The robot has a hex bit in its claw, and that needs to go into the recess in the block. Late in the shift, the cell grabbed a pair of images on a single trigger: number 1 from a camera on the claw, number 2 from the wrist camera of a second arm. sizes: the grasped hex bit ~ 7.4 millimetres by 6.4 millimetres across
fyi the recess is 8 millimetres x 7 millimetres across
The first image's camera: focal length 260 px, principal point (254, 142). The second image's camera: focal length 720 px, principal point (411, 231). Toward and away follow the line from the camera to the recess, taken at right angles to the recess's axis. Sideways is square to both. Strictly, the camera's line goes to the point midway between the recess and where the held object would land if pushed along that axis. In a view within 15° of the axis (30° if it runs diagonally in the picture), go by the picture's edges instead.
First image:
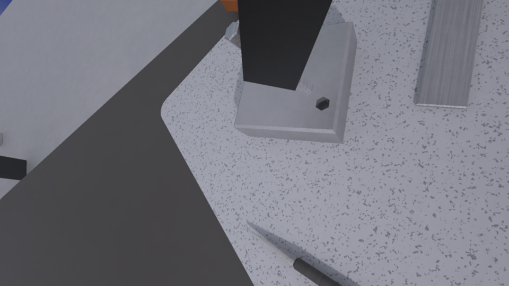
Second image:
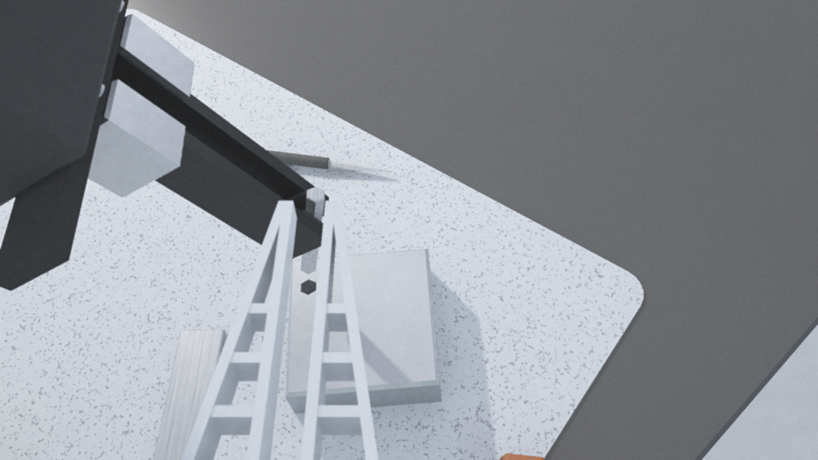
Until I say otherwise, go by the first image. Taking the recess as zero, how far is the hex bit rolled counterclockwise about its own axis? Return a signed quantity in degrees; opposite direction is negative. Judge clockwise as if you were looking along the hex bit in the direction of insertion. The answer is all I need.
1
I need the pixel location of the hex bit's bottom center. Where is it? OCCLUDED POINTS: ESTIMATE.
(307, 89)
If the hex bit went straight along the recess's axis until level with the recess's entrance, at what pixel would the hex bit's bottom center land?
(316, 103)
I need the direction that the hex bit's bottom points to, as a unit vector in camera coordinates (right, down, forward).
[0.67, 0.26, 0.70]
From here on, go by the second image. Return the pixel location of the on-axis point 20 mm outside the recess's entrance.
(299, 263)
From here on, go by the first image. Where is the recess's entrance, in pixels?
(322, 103)
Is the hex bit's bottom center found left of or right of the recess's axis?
left
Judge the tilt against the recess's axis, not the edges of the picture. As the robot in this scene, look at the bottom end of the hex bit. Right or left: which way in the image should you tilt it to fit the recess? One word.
left
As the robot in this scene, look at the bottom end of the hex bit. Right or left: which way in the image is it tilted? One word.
right
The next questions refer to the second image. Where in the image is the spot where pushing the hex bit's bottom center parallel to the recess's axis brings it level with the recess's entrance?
(315, 286)
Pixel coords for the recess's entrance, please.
(308, 287)
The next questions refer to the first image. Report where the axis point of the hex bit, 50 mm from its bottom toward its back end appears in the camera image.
(231, 31)
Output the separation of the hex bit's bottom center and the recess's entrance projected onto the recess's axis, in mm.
16.5 mm
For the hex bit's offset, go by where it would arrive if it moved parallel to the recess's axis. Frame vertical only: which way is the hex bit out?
Toward the top
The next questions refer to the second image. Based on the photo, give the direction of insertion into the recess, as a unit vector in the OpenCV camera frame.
[0.07, 0.55, 0.83]
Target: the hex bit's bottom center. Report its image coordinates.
(308, 267)
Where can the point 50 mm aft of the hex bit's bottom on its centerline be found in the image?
(315, 194)
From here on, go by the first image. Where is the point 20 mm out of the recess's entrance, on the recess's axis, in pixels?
(311, 86)
